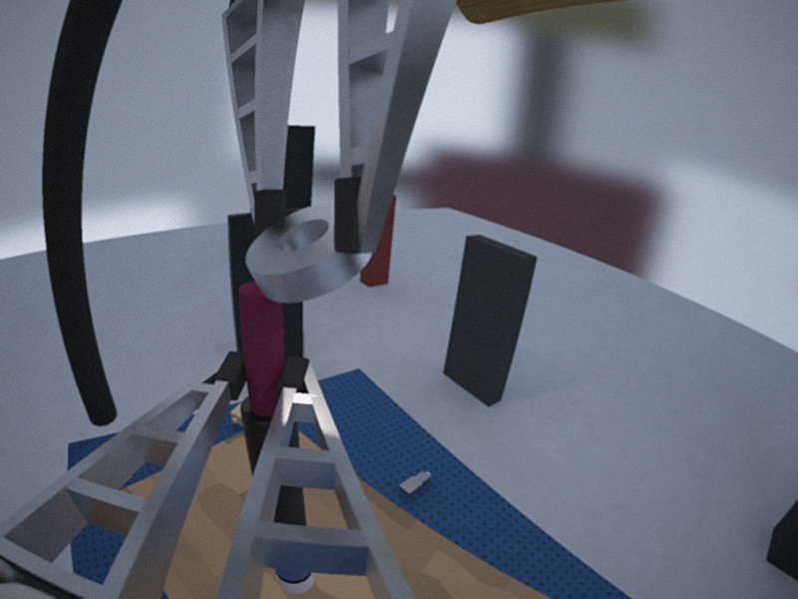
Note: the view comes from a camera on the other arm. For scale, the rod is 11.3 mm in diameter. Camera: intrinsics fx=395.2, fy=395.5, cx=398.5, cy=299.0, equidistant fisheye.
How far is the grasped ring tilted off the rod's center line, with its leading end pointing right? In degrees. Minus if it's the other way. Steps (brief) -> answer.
Leading end at (315, 262)
10 mm back along its center line: (299, 227)
If it were straight, that would be at (316, 221)
The difference has a component of 17.2 px left
At about 4.31 px/mm, that's 17.2 / 4.31 = 4.0 mm
Its back end leans asin(4.0 / 10) = 24° that way, so its leading end points right
=> 24

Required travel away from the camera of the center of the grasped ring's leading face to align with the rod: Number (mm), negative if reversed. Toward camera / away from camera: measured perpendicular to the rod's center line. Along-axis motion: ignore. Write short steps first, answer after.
Leading end at (315, 262), rod at (260, 288)
Gap along the axis ≈ 8.5 mm
Pushed straight on, it lands at (314, 294)
Its miss has a component of 7.4 px toward the camera
Scale that way ≈ 1.44 px/mm
Offset = 7.4 / 1.44 = 5.1 mm
=> 5.1

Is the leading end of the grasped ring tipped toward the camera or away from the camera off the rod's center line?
Away

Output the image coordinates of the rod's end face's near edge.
(259, 296)

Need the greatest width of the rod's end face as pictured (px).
43 px

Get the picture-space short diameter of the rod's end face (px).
16 px

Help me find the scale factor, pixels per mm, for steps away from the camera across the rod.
1.4

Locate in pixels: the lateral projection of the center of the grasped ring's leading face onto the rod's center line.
(259, 256)

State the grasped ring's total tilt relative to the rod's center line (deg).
27°

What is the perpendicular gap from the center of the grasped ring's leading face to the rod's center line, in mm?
14.7 mm
